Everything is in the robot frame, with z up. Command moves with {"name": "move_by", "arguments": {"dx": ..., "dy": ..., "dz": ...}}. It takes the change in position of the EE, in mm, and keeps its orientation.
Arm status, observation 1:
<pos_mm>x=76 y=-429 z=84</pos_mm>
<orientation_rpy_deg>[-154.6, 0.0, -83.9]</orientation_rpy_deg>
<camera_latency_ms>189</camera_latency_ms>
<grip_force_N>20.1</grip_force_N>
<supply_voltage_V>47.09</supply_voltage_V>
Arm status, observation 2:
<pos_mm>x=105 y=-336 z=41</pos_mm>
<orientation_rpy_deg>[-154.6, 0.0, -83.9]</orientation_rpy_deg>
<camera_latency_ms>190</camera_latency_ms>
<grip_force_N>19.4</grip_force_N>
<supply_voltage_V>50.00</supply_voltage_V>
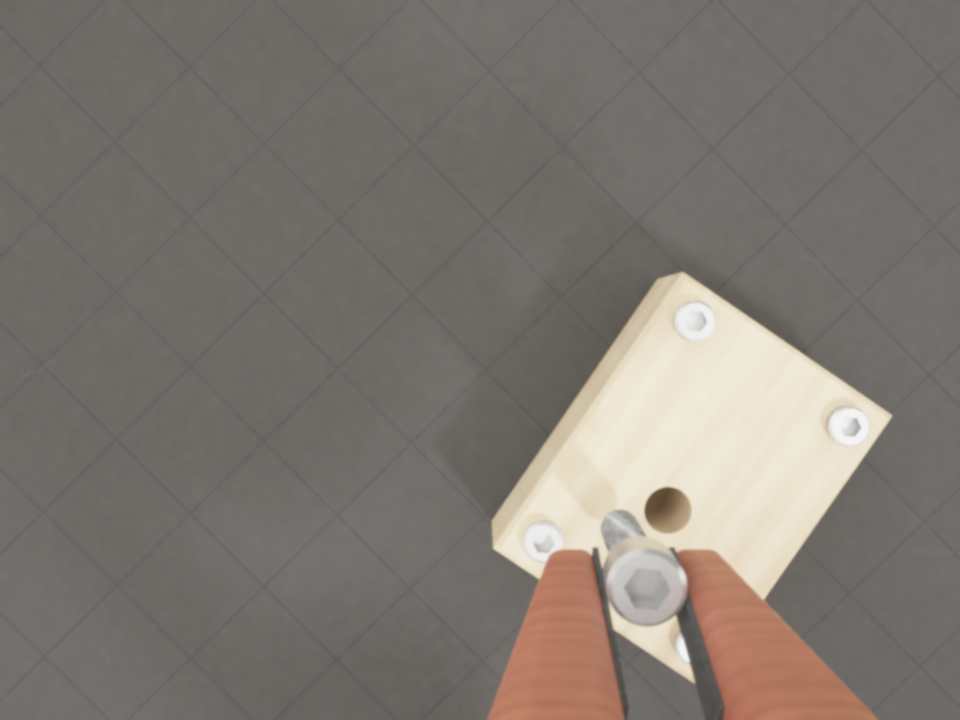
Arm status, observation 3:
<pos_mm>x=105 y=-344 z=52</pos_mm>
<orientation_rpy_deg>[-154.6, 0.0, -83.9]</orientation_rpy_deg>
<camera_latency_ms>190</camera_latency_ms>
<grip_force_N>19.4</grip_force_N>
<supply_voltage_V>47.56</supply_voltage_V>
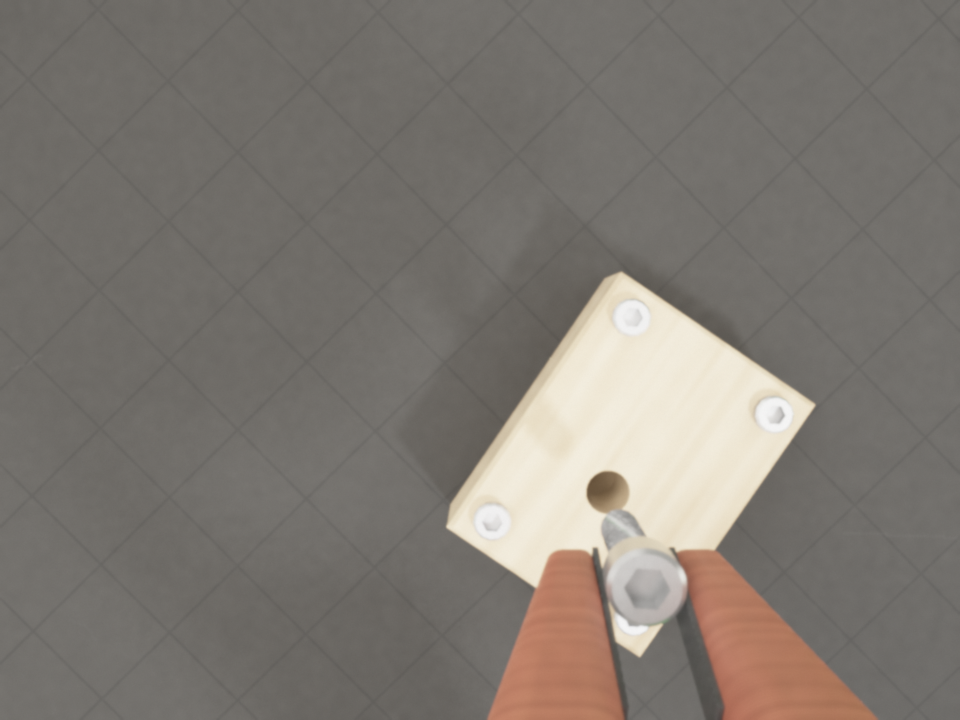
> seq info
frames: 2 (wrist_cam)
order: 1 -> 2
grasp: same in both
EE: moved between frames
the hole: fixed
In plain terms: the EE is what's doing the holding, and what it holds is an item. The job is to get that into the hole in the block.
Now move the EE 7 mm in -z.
{"name": "move_by", "arguments": {"dx": 0, "dy": 0, "dz": -7}}
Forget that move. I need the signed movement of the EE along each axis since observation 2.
x=0 y=-8 z=11
